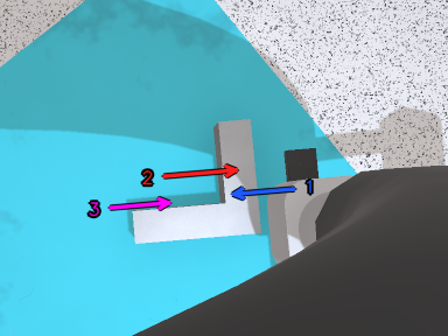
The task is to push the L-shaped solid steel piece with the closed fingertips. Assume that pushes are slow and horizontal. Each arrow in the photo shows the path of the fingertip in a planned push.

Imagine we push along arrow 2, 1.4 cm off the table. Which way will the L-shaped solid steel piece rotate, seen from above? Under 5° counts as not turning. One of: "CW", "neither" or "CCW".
CW
